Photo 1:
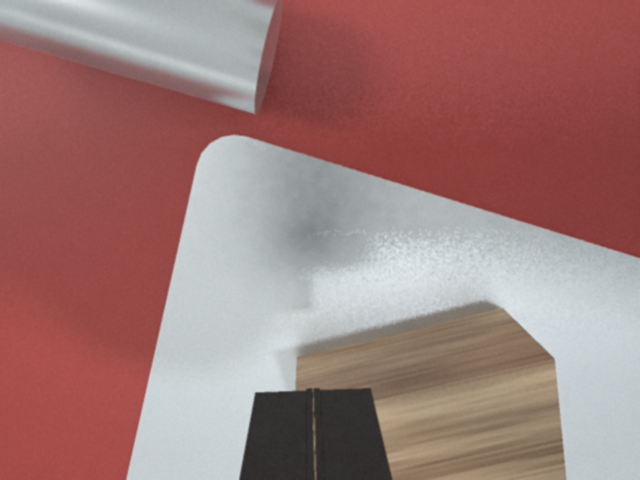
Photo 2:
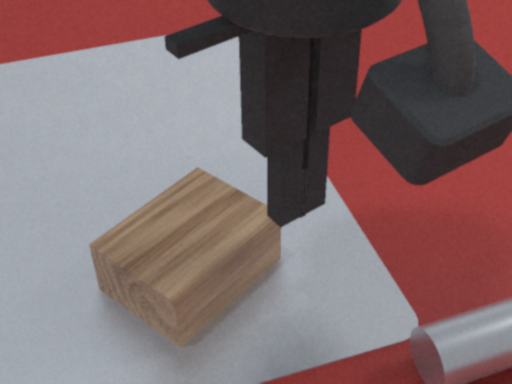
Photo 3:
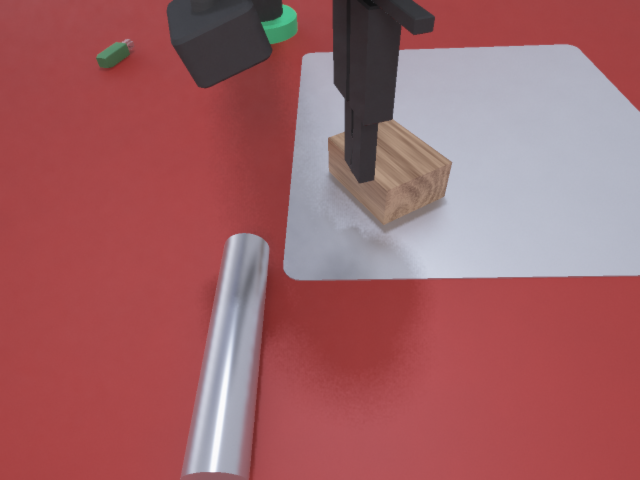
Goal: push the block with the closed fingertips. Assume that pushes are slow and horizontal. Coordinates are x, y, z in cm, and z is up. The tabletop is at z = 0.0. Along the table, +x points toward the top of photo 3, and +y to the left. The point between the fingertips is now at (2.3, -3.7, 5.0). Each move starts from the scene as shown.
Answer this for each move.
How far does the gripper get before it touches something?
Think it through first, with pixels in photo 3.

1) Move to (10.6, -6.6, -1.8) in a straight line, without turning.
Path of the gripper's tip: (358, 170) to (382, 173)
Height above the table: 5.0 cm to -1.8 cm
After 3.0 cm, a finger hits the block at (375, 181).
Answer: About 3.0 cm

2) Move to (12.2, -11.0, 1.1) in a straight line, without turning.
Path of the gripper's tip: (358, 170) to (434, 134)
Height above the table: 5.0 cm to 1.1 cm
After 5.8 cm, a finger hits the block at (387, 143).
Answer: About 5.8 cm

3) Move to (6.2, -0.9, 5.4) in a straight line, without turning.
Path of the gripper's tip: (358, 170) to (314, 132)
Height above the table: 5.0 cm to 5.4 cm
Nothing is in the way.
Answer: All the way

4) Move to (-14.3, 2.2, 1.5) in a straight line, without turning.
Path of the gripper's tip: (358, 170) to (245, 472)
Height above the table: 5.0 cm to 1.5 cm
After 15.6 cm, a finger hits the solid steel rod at (250, 392).
Answer: About 15.6 cm
